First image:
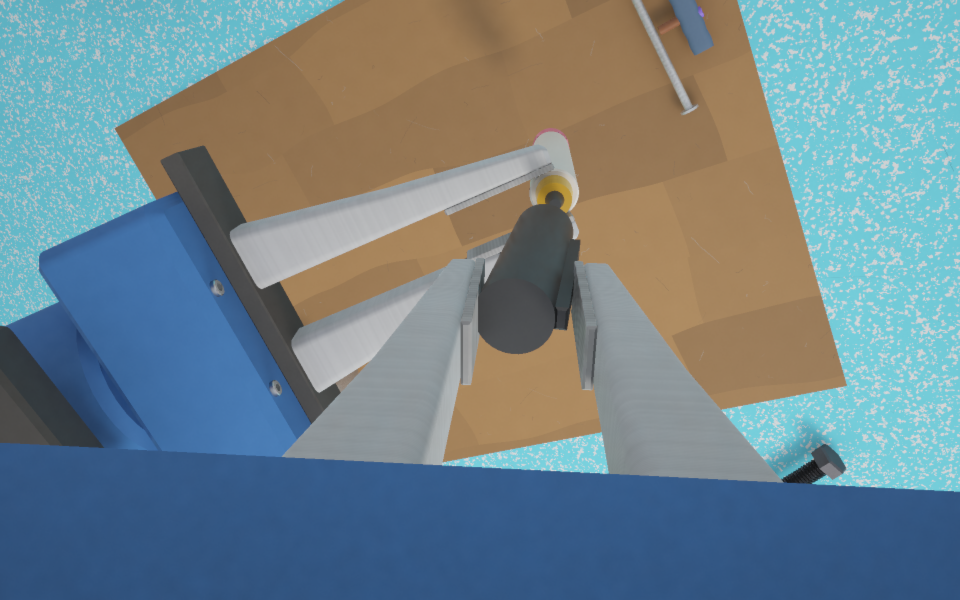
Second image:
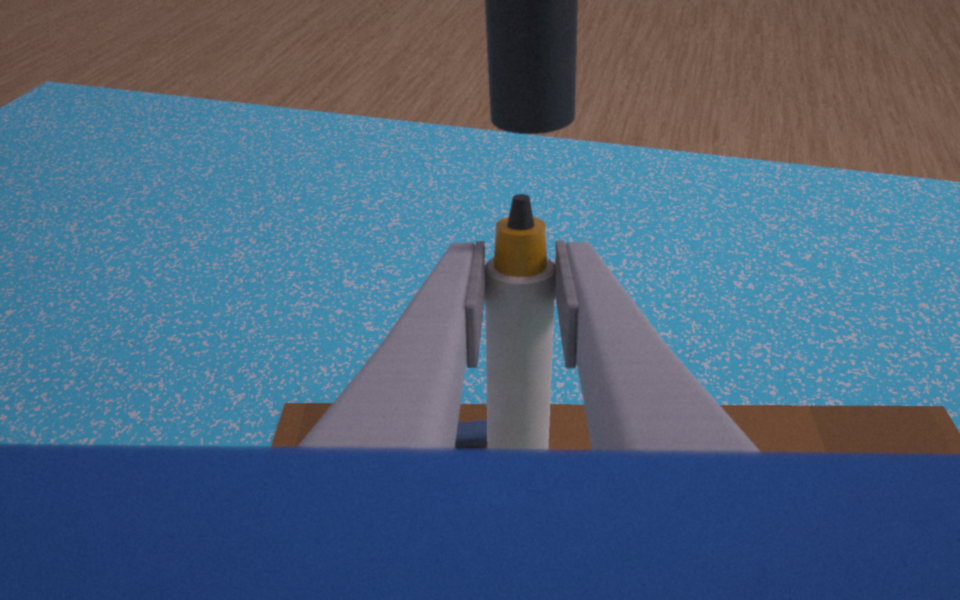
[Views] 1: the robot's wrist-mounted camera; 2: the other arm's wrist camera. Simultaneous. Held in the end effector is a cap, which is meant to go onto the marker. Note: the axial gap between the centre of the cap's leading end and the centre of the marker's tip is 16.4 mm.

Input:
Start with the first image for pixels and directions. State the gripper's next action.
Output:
Swing the cap's tail end 6° right, pivoting on its leading end. Shift the cap 3 mm right and 3 mm up in the image. Then push it straight on.
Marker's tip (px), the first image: (554, 205)
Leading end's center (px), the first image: (544, 232)
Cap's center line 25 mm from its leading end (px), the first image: (533, 262)
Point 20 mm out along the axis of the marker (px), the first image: (556, 223)
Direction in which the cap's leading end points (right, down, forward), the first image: [0.18, -0.37, 0.91]
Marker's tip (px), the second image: (521, 197)
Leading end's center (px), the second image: (532, 119)
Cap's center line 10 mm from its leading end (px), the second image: (531, 62)
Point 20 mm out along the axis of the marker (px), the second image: (522, 93)
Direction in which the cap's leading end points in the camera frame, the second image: [0.06, 0.82, 0.57]
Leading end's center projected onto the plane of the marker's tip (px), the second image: (530, 204)
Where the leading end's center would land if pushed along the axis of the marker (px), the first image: (544, 216)
